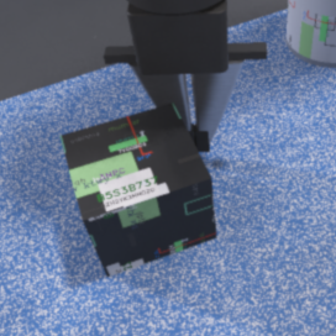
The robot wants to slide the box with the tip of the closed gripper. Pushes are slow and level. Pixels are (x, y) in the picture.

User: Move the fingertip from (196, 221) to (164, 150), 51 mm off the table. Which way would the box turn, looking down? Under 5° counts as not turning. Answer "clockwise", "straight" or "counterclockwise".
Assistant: counterclockwise
